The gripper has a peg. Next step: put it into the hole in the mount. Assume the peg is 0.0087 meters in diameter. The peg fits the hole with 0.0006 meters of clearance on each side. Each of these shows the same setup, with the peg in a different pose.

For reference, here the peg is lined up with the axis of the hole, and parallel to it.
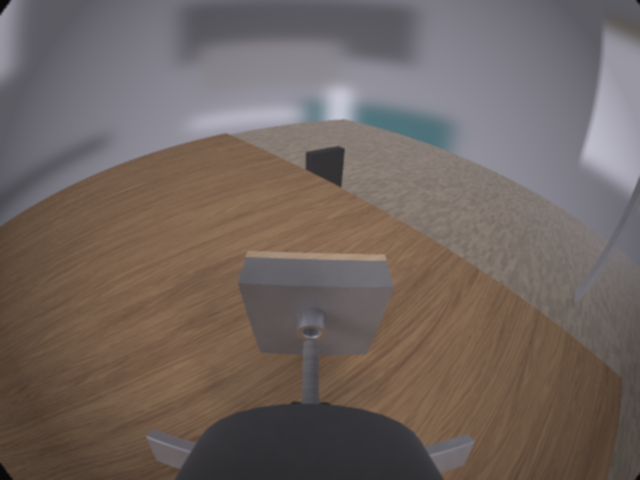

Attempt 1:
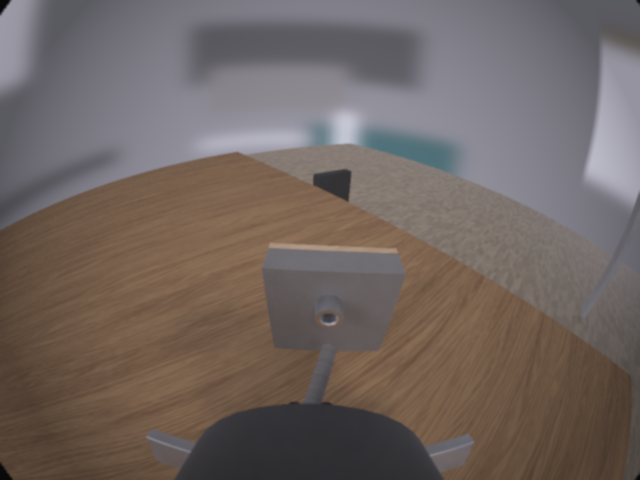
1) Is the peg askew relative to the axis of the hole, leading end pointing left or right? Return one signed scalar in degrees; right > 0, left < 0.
+14
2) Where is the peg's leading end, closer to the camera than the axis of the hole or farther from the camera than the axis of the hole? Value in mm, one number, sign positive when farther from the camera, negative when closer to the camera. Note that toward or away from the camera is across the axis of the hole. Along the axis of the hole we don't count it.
+4.6
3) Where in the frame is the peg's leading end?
(330, 346)
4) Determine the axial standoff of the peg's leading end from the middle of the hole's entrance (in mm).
17.2

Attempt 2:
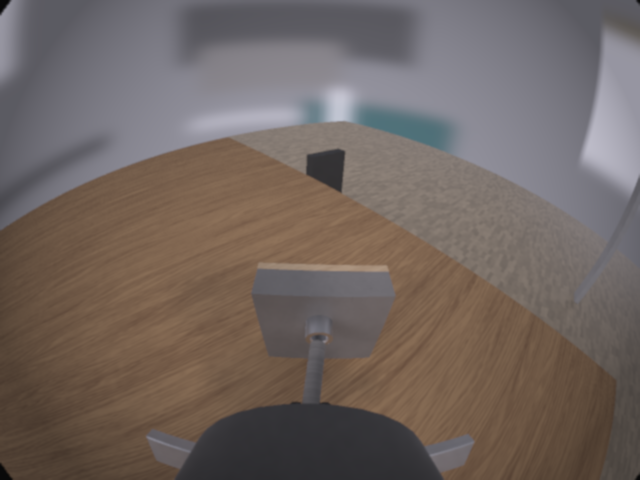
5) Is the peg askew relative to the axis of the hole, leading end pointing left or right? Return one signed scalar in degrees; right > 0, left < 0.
+6
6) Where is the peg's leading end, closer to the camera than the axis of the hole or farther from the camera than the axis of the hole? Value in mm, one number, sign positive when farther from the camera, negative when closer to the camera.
-12.4
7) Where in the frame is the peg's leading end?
(318, 342)
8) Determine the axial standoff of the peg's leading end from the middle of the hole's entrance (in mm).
9.0

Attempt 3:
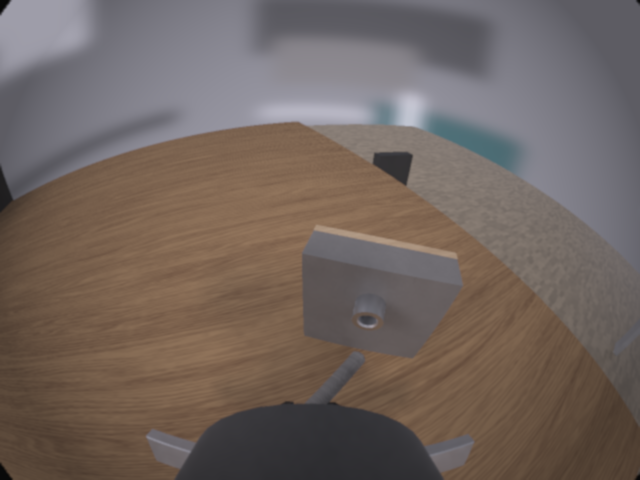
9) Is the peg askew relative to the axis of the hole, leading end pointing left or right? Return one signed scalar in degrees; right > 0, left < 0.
+26
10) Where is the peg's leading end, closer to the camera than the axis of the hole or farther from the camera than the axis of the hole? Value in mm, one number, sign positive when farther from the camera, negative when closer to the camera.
+14.0
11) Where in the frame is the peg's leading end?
(360, 355)
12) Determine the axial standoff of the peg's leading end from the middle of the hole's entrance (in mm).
14.0

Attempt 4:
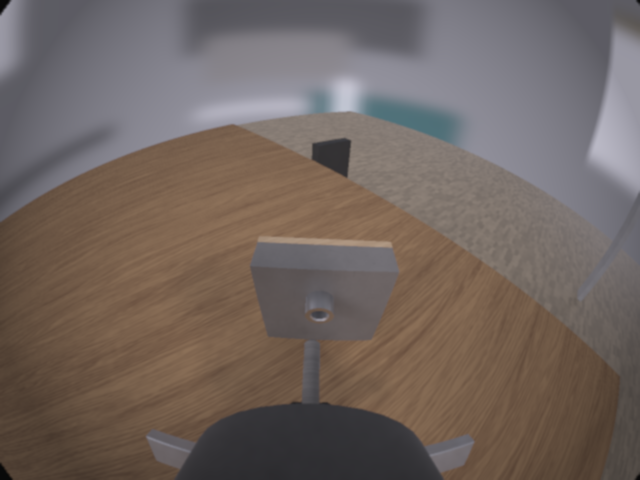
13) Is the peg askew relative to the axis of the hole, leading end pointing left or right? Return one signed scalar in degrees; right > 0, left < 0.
0
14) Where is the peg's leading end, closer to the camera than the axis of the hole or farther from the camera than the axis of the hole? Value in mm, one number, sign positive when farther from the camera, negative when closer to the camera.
+1.5
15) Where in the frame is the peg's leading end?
(312, 341)
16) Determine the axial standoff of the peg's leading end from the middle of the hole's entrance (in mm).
17.2

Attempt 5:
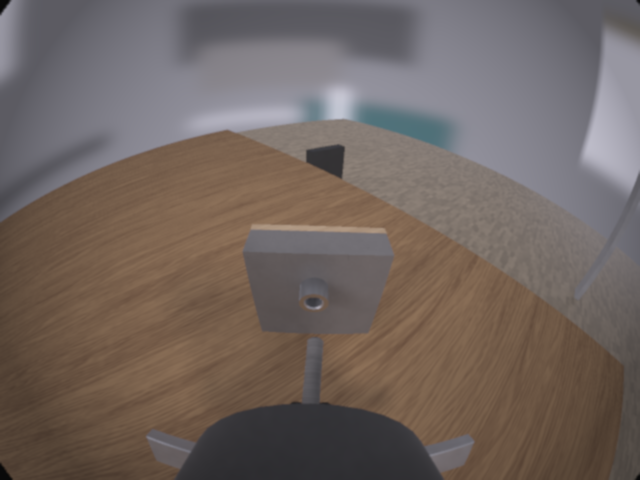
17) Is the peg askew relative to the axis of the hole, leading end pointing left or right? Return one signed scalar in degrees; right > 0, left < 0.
+4
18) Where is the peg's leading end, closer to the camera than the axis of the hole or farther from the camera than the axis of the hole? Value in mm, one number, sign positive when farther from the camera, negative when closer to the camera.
+6.3
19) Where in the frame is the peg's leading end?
(315, 338)
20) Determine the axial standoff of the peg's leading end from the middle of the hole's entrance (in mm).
20.6

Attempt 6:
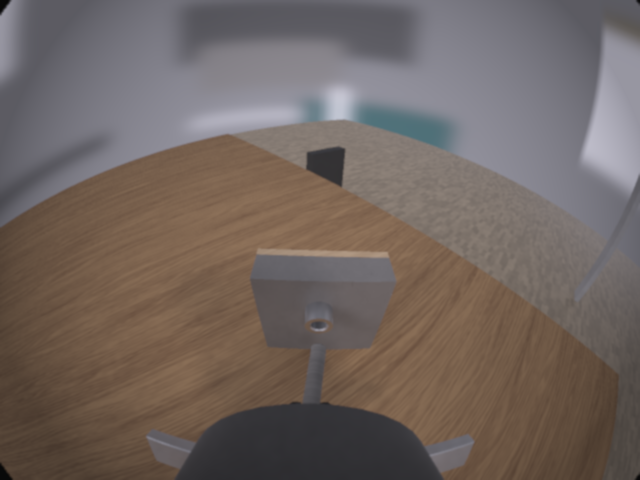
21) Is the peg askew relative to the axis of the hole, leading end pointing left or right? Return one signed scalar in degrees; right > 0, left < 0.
+6
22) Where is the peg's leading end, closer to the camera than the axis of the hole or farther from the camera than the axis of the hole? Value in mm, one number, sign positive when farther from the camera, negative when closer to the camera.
+0.1
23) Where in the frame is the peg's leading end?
(319, 346)
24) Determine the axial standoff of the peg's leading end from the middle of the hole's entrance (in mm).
14.0

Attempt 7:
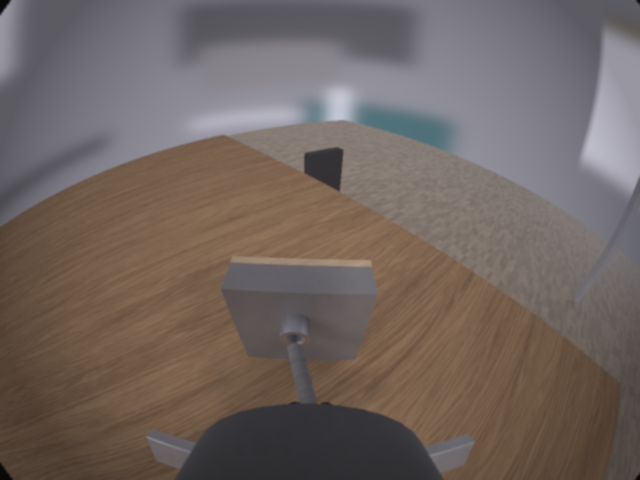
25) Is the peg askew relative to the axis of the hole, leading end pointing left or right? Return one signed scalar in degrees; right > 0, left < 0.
-13
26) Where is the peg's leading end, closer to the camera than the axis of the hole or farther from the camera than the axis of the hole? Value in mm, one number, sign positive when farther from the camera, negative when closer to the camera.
+1.7
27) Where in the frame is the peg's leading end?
(294, 345)
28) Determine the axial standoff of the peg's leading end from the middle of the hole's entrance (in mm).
3.1
